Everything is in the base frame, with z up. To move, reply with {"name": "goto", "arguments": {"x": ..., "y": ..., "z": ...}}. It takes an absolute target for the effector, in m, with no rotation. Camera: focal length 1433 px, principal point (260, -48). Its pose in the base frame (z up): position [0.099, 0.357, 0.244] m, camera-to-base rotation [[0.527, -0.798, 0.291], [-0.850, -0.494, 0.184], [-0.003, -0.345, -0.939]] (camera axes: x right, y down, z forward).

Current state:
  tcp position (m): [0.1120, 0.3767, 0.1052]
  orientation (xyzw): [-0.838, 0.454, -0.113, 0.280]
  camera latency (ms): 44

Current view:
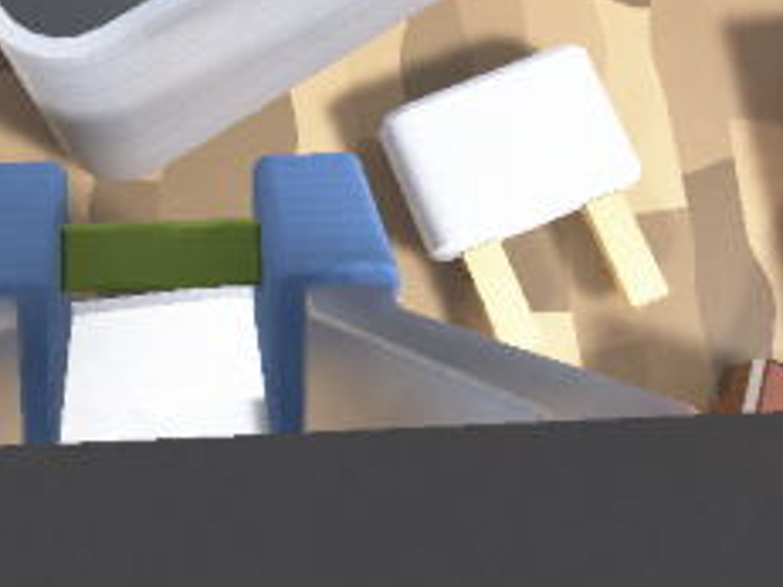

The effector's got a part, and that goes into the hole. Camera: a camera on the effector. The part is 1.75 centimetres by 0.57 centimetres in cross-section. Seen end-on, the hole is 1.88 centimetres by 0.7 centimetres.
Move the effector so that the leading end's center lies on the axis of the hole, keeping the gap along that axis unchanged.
{"name": "goto", "arguments": {"x": 0.0996, "y": 0.3638, "z": 0.1052}}
